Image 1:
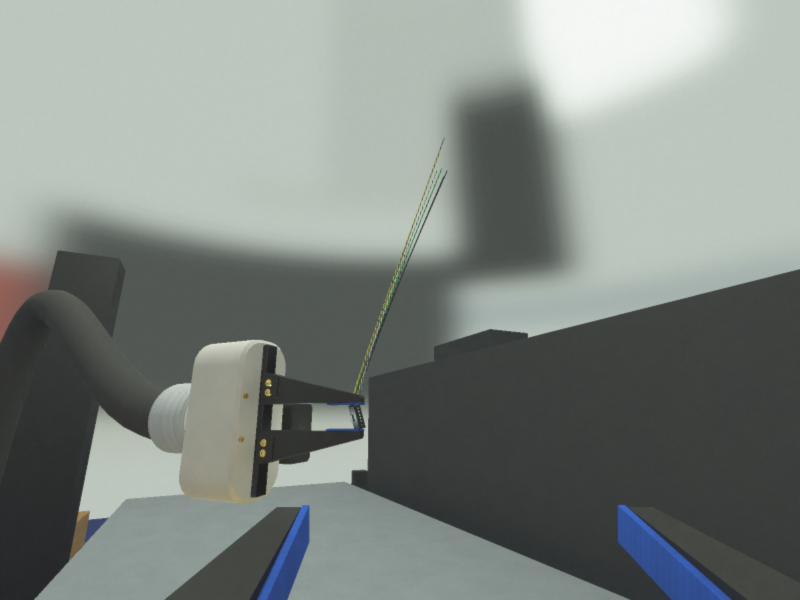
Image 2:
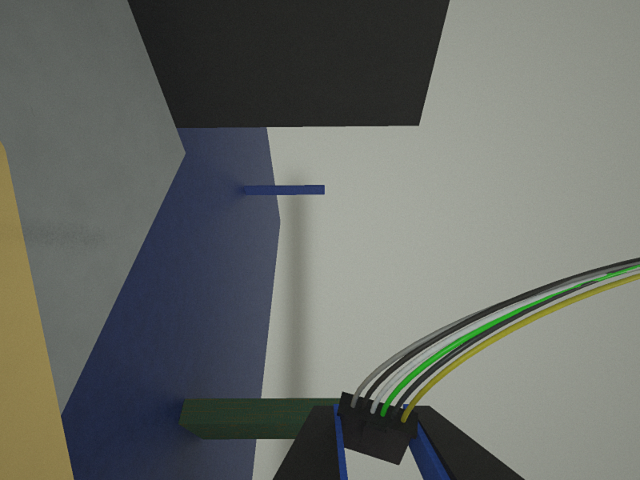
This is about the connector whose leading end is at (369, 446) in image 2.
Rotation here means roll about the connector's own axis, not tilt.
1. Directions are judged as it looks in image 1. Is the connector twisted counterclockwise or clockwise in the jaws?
Counterclockwise
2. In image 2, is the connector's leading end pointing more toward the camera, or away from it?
Away
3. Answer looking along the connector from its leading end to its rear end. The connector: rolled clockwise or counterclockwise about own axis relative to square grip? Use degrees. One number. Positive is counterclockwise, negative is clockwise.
17
